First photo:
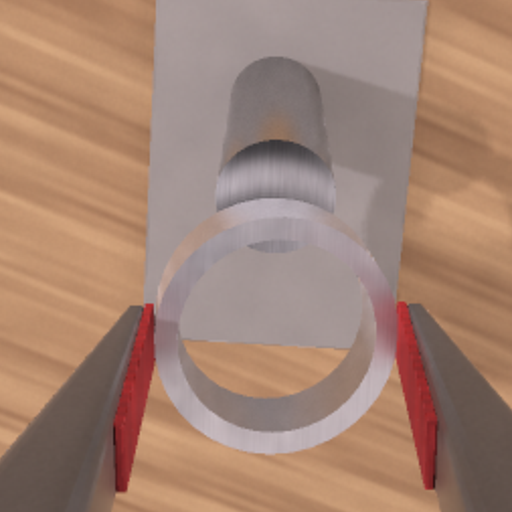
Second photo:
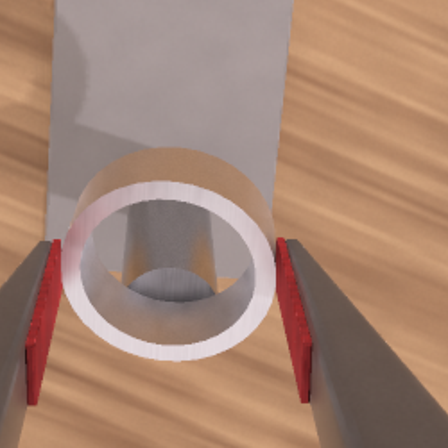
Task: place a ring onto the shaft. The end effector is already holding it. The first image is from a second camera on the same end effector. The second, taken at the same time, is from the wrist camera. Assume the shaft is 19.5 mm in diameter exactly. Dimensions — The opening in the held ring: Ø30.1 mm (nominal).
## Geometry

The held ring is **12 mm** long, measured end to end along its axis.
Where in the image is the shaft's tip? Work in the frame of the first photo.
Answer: (275, 197)
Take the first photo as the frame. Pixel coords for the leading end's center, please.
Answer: (270, 309)
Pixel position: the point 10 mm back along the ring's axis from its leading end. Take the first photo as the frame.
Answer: (276, 332)
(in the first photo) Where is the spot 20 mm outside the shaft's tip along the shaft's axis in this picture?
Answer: (276, 250)
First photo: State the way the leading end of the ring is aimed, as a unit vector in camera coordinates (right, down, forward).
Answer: [-0.12, -0.11, 0.99]
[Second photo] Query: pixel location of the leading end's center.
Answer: (173, 235)
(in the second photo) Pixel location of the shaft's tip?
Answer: (169, 313)
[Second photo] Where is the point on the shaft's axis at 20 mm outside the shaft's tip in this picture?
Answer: (169, 379)
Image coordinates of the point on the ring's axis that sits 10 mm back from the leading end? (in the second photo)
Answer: (168, 268)
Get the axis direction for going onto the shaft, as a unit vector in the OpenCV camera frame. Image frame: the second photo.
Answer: [-0.02, -0.23, 0.97]
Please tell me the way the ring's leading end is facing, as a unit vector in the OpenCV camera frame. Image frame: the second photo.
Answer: [0.07, -0.36, 0.93]
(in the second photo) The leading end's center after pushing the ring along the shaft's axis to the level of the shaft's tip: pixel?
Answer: (173, 227)
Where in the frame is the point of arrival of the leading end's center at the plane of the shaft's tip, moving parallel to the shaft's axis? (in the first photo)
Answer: (270, 300)
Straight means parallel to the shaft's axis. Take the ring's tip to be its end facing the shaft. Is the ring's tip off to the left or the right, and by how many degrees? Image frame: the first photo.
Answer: The left, 6°
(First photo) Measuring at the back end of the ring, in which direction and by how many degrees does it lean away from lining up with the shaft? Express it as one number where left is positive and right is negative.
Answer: -6°
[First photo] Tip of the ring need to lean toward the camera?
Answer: Yes
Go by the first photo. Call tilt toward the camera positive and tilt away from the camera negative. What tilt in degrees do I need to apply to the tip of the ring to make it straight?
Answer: +7°
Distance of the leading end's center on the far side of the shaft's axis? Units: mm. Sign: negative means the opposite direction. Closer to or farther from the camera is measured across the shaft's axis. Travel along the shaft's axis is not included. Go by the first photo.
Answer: 18
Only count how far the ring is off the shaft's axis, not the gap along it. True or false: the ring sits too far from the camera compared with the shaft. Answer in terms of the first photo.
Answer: True
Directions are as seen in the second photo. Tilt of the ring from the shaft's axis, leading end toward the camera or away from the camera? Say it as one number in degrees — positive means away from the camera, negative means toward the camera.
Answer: -7
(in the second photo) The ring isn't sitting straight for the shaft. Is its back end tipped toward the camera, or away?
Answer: Away
